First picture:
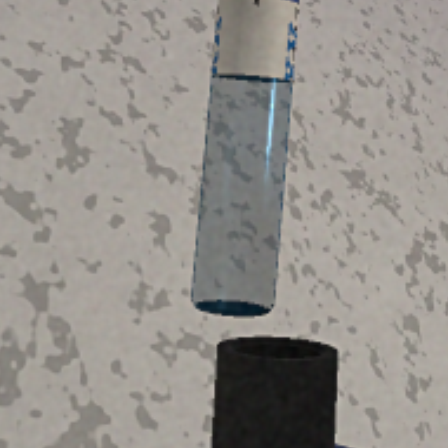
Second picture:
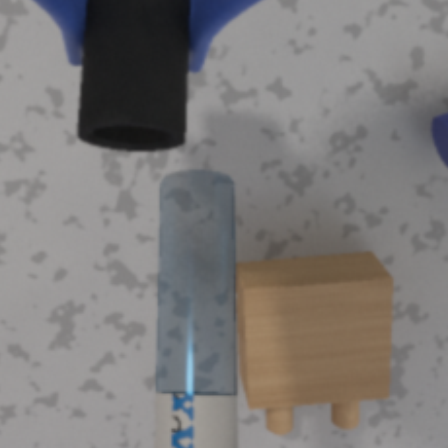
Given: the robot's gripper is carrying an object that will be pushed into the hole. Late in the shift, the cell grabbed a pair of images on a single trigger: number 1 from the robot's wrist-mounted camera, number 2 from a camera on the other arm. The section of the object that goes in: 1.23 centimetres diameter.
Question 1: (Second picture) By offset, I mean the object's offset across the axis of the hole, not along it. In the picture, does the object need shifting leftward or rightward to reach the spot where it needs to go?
It needs shifting leftward.

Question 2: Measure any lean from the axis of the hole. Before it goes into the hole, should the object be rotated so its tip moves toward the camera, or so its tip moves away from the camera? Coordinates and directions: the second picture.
It should be rotated so its tip moves toward the camera.

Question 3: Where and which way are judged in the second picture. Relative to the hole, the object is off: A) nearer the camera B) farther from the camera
A
